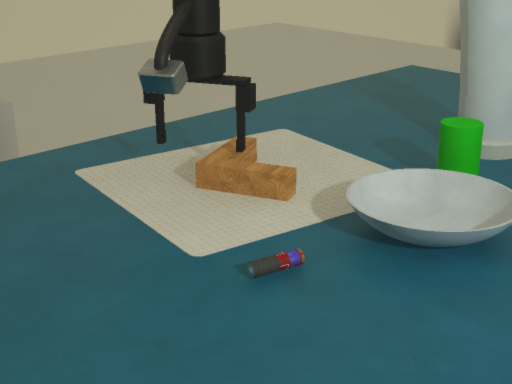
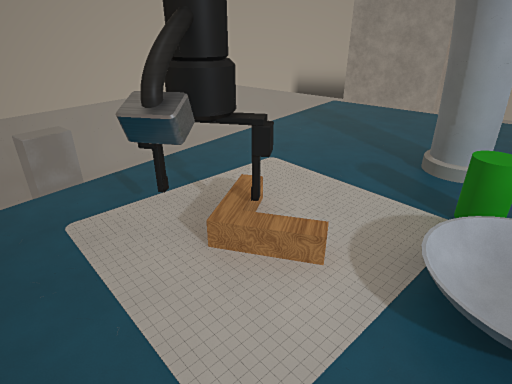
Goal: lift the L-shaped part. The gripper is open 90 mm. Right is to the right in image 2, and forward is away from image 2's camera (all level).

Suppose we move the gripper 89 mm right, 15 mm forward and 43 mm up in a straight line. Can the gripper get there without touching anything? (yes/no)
yes
